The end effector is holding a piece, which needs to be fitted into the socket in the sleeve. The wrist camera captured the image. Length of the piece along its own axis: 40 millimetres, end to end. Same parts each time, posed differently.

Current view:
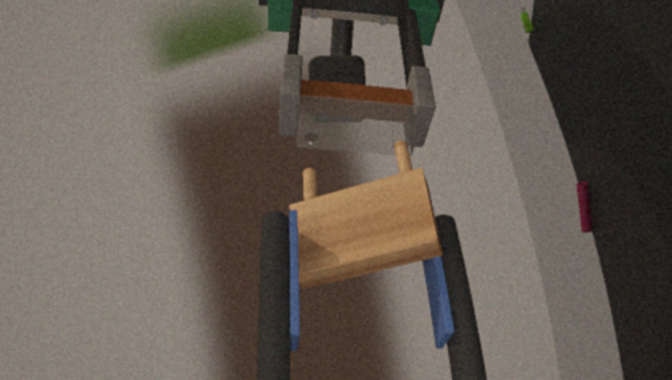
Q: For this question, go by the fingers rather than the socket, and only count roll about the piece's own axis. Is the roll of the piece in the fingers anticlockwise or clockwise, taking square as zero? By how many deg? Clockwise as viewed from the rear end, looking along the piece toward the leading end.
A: Anticlockwise, 26°

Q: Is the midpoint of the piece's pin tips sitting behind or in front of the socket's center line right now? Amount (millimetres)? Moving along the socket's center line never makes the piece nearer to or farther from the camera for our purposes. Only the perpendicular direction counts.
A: In front, 6.9 mm

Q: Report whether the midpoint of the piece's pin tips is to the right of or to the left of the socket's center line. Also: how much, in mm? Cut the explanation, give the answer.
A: Left, 0.7 mm

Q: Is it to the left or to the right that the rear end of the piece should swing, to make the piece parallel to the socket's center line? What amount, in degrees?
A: Left, 5°
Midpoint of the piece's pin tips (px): (354, 157)
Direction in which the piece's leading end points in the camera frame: [0.00, -0.80, 0.60]

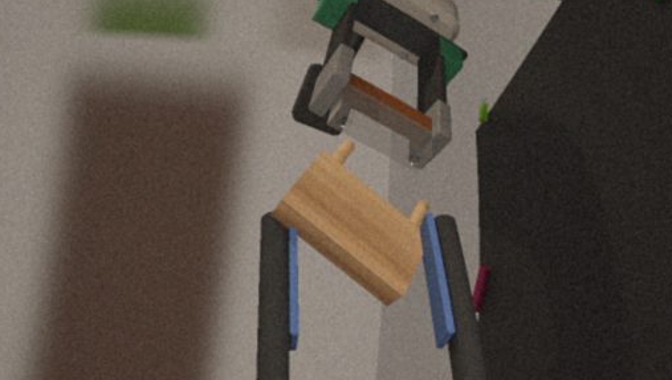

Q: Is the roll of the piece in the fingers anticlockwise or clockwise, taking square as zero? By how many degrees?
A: Clockwise, 26°

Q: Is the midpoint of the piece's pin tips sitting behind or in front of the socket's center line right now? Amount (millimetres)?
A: In front, 11.8 mm

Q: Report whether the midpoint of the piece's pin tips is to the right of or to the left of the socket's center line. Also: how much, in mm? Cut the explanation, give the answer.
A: Right, 3.4 mm

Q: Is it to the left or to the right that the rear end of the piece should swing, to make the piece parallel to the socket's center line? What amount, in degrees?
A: Right, 16°
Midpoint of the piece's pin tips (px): (387, 174)
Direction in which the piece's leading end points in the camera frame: [0.47, -0.60, 0.65]

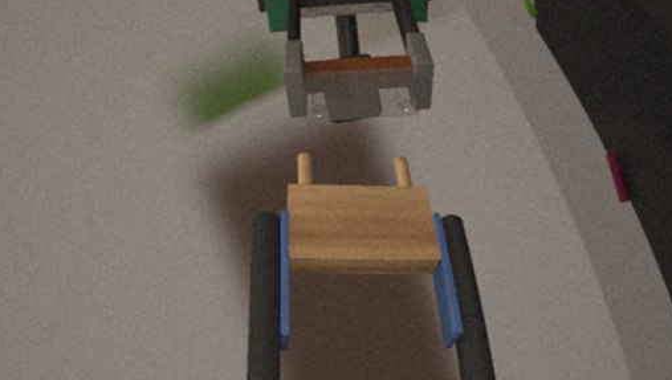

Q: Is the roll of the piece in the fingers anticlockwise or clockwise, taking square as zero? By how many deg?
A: 0°

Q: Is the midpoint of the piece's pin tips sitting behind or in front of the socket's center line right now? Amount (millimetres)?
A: In front, 1.9 mm

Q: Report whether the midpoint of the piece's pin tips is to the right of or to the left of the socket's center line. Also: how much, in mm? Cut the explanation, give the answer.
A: Left, 5.1 mm

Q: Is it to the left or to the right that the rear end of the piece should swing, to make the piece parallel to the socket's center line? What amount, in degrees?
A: Left, 1°
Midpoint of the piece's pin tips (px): (352, 157)
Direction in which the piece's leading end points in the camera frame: [0.00, -0.80, 0.60]

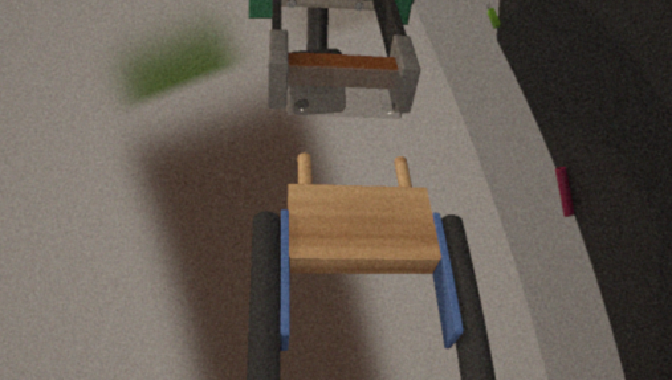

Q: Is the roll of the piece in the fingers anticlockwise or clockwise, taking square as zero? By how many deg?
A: 0°

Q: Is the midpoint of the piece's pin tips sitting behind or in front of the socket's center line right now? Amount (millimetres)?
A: 0.0 mm

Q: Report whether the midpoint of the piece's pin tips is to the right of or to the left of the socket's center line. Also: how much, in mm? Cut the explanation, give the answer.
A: 0.0 mm

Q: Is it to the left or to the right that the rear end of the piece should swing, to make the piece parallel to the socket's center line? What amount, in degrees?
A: 0°
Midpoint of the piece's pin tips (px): (352, 157)
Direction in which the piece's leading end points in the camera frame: [0.00, -0.80, 0.60]

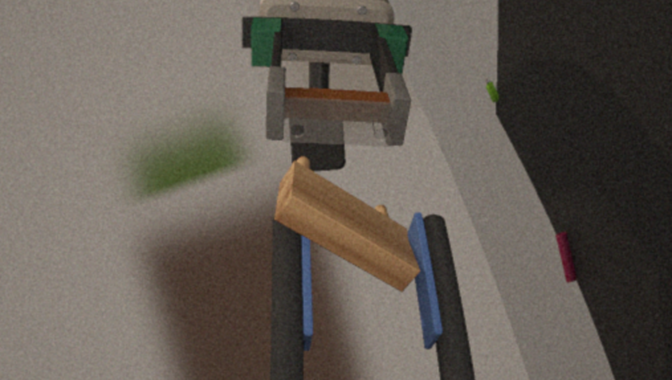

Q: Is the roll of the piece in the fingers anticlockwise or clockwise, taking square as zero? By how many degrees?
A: Clockwise, 30°

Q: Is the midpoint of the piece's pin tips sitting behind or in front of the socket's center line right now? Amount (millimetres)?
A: Behind, 3.5 mm

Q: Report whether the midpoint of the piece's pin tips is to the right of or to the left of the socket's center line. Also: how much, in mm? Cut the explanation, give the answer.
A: Left, 1.0 mm
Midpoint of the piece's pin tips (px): (342, 186)
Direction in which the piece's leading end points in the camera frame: [0.06, -0.46, 0.89]
